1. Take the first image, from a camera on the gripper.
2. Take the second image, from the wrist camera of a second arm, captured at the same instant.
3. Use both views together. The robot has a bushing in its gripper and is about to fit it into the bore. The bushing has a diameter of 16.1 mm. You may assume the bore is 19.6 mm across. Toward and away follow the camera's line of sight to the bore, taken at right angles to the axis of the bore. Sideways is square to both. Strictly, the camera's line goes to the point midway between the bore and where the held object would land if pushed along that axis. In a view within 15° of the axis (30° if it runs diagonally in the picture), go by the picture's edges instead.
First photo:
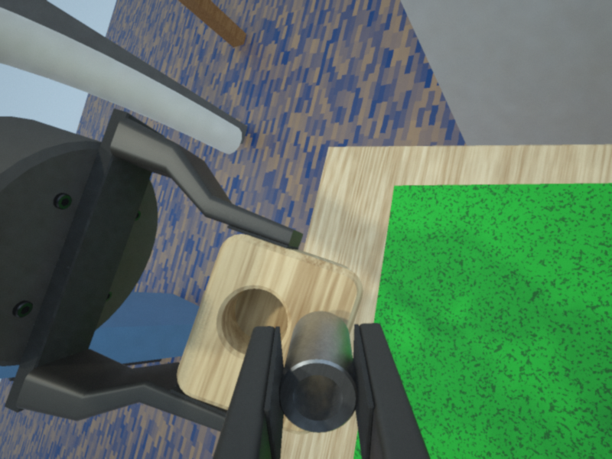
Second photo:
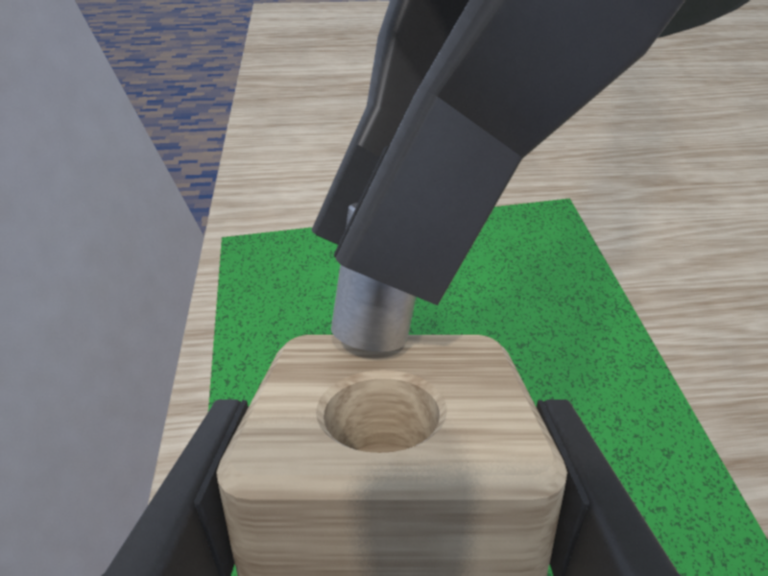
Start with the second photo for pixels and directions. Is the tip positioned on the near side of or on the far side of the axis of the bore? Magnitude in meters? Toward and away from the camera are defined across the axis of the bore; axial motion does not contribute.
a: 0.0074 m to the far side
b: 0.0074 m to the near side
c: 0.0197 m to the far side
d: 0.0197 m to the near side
c

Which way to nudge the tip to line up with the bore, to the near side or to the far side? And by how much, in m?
0.0197 m to the near side

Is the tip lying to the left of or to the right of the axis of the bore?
Left

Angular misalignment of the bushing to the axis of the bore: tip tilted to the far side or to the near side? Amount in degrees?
1.0° to the near side

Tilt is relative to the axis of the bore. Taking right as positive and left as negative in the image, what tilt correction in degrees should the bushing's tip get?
10.5°

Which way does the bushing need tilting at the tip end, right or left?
Right
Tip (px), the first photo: (320, 338)
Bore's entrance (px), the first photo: (253, 323)
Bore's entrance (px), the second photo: (381, 405)
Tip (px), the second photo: (369, 332)
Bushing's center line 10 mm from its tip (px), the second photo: (377, 288)
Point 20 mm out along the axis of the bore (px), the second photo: (380, 295)
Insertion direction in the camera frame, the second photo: [0.00, 0.93, 0.36]
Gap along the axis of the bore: 0.0038 m
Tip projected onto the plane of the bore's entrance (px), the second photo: (369, 348)
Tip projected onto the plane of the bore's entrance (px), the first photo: (320, 334)
